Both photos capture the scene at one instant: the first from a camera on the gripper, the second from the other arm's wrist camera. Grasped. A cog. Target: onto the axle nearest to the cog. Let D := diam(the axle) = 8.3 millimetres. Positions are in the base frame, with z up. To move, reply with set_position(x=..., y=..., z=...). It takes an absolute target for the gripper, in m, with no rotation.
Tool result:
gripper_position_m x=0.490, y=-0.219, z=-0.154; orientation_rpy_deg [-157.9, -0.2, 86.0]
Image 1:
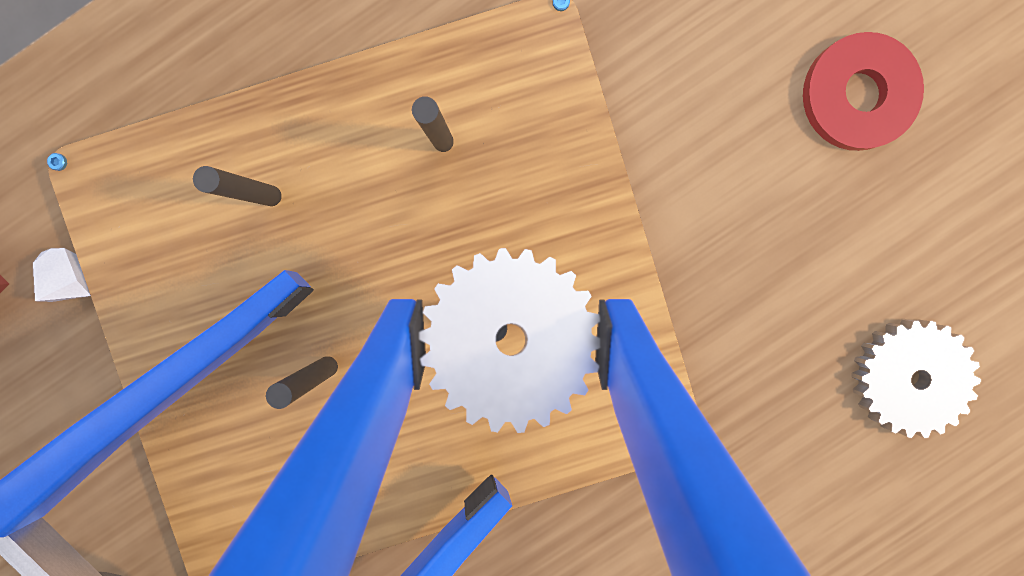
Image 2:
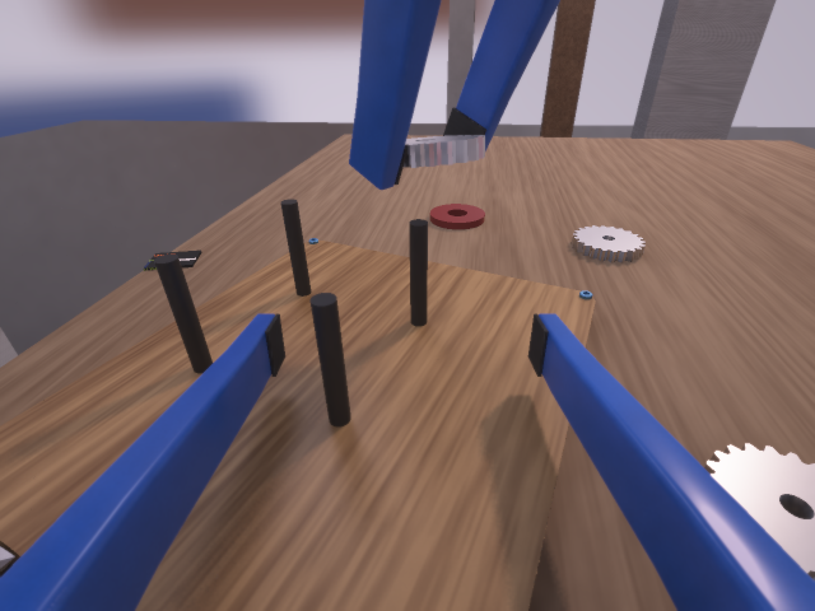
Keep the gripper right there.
set_position(x=0.490, y=-0.219, z=-0.154)
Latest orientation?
[-157.9, -0.2, 86.0]
